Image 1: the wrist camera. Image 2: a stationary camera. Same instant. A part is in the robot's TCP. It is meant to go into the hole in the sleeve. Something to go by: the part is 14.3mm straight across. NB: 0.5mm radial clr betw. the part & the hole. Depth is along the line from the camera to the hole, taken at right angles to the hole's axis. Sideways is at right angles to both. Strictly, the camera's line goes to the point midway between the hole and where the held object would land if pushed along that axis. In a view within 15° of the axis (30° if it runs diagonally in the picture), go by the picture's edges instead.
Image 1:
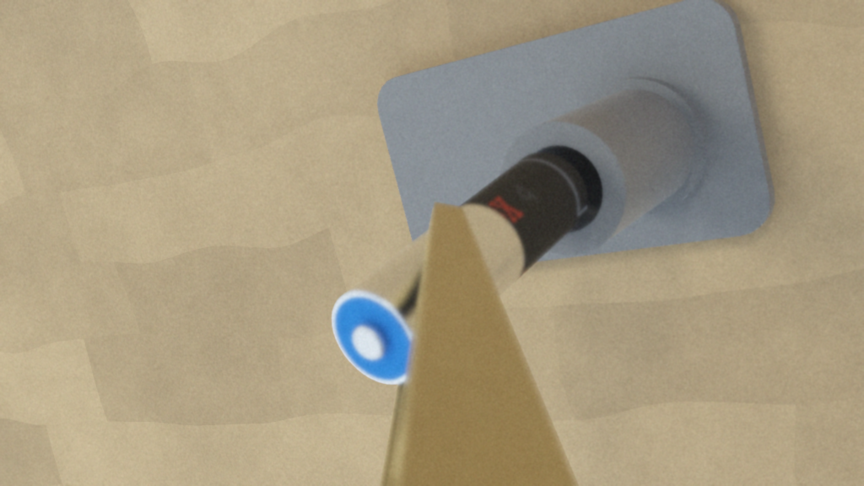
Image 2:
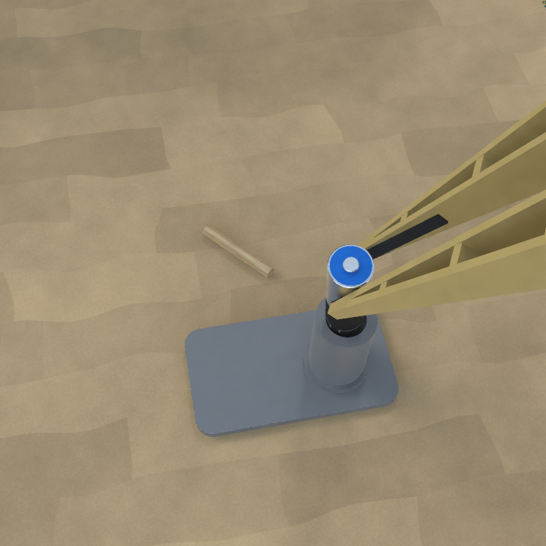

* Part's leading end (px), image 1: (550, 191)
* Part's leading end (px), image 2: (344, 314)
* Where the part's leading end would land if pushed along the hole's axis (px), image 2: (344, 318)
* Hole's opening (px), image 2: (346, 318)
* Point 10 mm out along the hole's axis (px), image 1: (535, 203)
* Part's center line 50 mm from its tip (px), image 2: (350, 265)
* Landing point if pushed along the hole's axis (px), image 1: (556, 187)
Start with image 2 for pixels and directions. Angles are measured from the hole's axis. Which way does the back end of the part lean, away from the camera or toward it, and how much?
Toward the camera, 11 degrees.
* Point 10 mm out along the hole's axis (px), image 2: (349, 305)
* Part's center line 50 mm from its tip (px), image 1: (372, 339)
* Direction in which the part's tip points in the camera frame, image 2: [0.06, 0.35, 0.94]
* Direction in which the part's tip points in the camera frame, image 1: [0.56, -0.43, 0.71]
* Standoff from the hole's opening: 2.5 mm
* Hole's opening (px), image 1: (560, 189)
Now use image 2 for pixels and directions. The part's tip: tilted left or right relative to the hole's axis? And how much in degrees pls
Right, 2°
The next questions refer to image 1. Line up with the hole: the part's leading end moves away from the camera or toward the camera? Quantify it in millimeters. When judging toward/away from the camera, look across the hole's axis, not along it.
Toward, 0.6 mm
